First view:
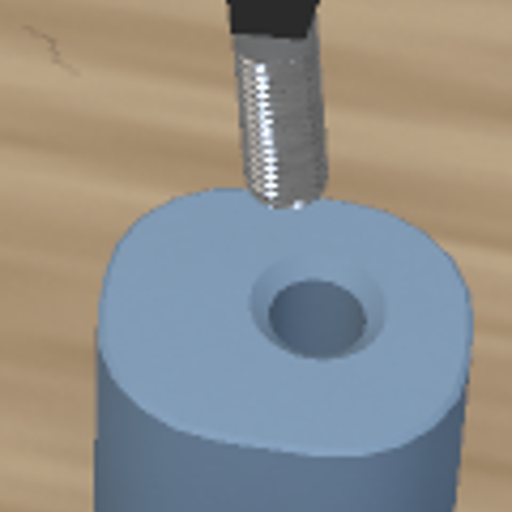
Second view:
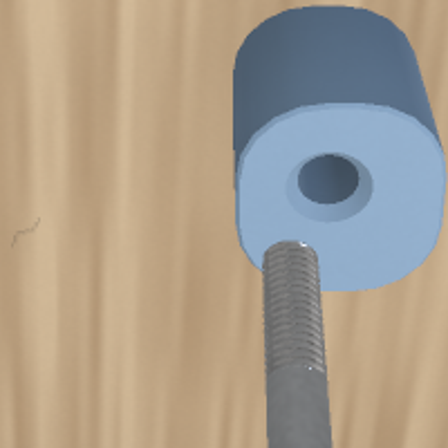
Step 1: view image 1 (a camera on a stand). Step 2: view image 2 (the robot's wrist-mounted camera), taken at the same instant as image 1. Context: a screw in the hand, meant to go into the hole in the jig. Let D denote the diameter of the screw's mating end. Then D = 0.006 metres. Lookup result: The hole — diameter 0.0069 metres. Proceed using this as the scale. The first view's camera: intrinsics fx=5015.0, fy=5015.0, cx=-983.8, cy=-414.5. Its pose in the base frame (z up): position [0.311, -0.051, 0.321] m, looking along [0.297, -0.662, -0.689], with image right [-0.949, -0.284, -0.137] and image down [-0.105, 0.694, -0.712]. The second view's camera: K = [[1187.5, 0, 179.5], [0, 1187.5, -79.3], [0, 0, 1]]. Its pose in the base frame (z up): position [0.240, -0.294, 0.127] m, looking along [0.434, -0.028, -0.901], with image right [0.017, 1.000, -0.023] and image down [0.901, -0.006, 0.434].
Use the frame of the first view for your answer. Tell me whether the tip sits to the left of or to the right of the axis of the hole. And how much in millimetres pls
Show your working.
Tip at (286, 180), hole at (318, 305)
Gap along the axis ≈ 7.9 mm
Pushed straight in, it lands at (282, 248)
Its miss has a component of 39.2 px to the left
Scale that way ≈ 14.22 px/mm
Offset = 39.2 / 14.22 = 2.8 mm
So: left, 2.8 mm
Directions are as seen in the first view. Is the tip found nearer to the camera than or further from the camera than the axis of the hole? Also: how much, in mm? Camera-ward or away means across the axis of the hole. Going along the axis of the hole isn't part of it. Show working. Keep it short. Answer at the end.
The first view: tip at (286, 180), hole at (318, 305)
The second view: tip at (290, 258), hole at (329, 187)
Let g be the gap along the axis, d the offset away from the first view's camera, and s the offset to the right in the first view
s ≈ -2.8 mm
In the first view it looks 8.7 mm out along the axis: 0.61 g + 0.79 d = 8.7
In the second view it looks -5.1 mm across the axis (right is positive): -1.0 d + 0.09 s = -5.1
Solving: g = 8.0 mm, d = 4.8 mm
So: further, 4.8 mm
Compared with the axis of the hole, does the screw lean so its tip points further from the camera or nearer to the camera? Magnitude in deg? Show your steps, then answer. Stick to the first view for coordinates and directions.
Tip at (286, 180)
10 mm back along its center line: (279, 87)
If it were straight, that would be at (291, 91)
The difference has a component of 2.6 px further from the camera
At about 10.87 px/mm, that's 2.6 / 10.87 = 0.2 mm
Its back end leans asin(0.2 / 10) = 1° that way, so its tip points nearer to the camera
So: nearer, 1°
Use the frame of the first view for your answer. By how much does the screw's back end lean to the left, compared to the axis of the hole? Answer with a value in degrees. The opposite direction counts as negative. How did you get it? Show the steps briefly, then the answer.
Tip at (286, 180)
10 mm back along its center line: (279, 87)
If it were straight, that would be at (291, 91)
The difference has a component of 12.6 px to the left
At about 14.6 px/mm, that's 12.6 / 14.6 = 0.9 mm
Its back end leans asin(0.9 / 10) = 5° that way, so its tip points to the right
So: +5
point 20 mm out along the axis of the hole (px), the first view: (330, 129)
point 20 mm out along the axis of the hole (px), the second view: (348, 321)
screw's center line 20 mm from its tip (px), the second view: (298, 424)
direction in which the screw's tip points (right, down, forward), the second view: [0.04, -0.51, 0.86]
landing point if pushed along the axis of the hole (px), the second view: (285, 209)
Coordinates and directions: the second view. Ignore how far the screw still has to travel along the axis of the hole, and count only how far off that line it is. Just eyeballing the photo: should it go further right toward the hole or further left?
It should go further right.
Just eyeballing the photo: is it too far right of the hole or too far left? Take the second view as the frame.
It's too far left.
